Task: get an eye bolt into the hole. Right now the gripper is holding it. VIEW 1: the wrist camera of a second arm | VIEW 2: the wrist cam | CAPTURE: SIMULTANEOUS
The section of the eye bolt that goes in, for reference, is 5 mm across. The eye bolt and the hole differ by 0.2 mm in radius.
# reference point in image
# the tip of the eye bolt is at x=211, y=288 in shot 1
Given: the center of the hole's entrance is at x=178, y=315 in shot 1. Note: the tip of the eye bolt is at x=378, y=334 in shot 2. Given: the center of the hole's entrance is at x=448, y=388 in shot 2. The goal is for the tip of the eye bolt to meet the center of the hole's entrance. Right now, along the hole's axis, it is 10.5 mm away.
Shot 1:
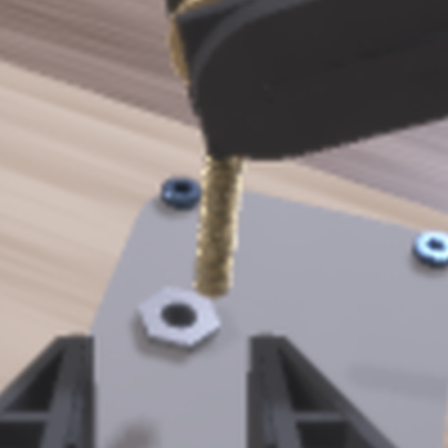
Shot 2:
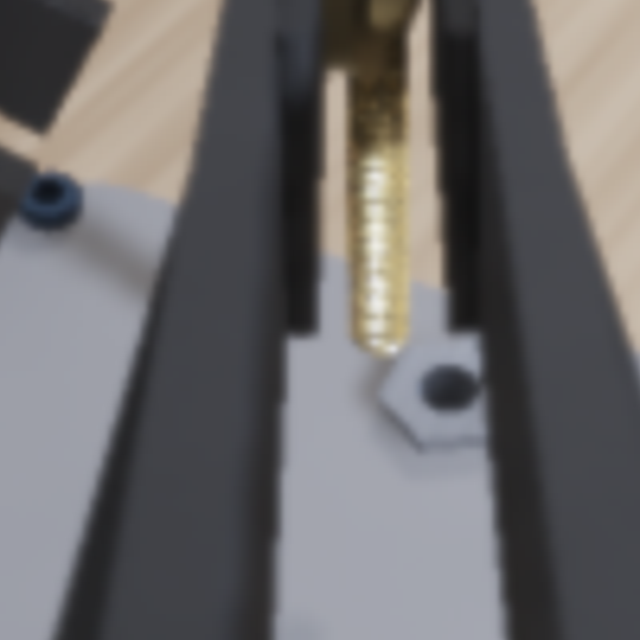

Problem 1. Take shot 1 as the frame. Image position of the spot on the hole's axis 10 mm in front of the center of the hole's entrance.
x=185, y=263
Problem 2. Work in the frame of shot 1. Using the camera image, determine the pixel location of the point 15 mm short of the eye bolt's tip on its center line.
x=220, y=201
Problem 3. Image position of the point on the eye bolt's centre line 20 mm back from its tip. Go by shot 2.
x=377, y=157
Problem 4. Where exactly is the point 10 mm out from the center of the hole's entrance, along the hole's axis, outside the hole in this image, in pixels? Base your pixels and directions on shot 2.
x=449, y=314
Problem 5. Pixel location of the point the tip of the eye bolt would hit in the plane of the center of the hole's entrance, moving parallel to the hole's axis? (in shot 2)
x=380, y=411
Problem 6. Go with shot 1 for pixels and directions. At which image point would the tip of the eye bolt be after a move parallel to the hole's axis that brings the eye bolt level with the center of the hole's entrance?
x=203, y=342
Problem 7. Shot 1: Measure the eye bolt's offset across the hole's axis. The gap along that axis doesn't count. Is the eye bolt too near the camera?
Yes
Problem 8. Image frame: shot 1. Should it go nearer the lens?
No
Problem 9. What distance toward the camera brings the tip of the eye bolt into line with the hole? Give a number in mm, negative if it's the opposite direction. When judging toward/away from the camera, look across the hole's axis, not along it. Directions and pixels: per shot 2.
-2.5
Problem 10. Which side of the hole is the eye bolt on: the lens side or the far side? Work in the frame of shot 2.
the lens side
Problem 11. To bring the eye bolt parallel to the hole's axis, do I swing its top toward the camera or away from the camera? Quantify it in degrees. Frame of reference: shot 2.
2° toward
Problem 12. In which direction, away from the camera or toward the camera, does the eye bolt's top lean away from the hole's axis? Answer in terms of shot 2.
Away
